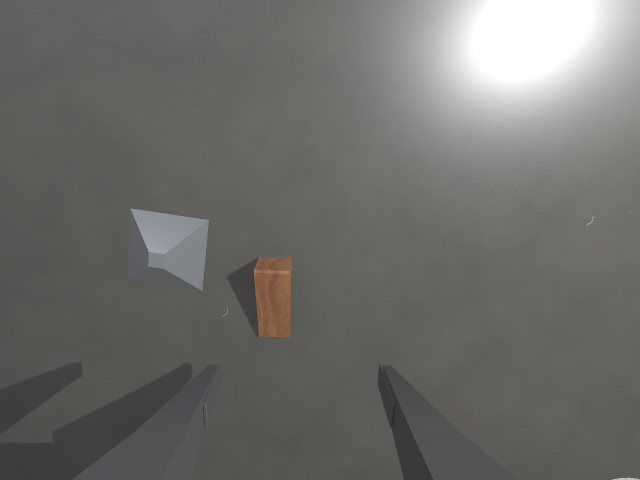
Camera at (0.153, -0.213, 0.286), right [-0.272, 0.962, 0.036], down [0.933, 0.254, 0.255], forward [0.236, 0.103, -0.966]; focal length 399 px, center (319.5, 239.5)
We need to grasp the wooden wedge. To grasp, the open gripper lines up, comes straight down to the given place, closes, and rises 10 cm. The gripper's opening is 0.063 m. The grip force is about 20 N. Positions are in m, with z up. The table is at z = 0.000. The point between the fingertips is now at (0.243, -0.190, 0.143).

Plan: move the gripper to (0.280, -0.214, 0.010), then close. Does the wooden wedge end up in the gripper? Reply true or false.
true

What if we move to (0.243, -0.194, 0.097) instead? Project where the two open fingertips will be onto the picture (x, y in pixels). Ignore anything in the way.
(233, 319) and (355, 320)

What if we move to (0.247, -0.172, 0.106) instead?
(271, 345) and (396, 346)
